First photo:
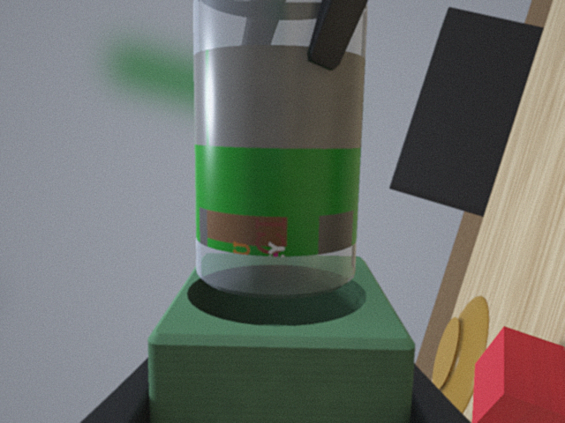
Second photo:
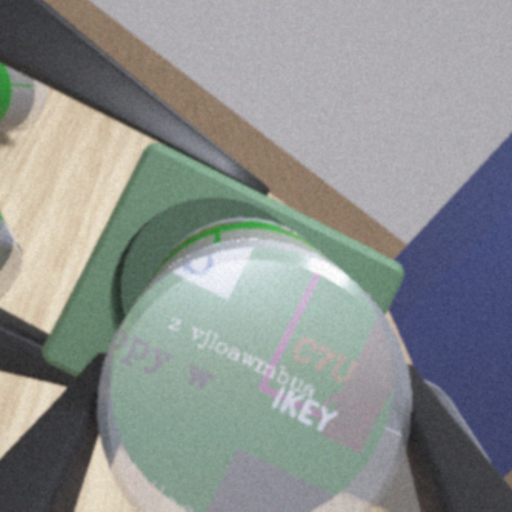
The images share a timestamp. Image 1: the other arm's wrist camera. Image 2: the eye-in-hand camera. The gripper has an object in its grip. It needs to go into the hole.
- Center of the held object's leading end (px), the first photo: (275, 272)
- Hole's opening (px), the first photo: (276, 289)
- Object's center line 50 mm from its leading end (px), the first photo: (278, 129)
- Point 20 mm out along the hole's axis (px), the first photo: (278, 231)
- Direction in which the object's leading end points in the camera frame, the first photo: [-0.02, 0.99, 0.17]
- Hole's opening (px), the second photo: (213, 300)
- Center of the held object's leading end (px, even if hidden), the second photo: (243, 314)
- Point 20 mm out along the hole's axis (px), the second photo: (212, 312)
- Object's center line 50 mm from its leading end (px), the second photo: (249, 354)
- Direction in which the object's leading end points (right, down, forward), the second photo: [-0.05, 0.03, 1.00]
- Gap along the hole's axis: 0.003 m
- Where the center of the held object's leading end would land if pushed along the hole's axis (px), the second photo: (243, 312)
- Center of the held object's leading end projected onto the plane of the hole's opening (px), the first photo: (275, 280)

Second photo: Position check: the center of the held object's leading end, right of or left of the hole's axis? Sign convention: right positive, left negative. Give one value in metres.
0.009

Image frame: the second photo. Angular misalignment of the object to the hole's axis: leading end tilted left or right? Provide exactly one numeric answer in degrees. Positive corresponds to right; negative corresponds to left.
0

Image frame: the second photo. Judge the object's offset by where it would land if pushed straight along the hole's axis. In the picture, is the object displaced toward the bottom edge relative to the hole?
Yes

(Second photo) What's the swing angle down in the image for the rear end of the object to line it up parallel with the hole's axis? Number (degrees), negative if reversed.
0
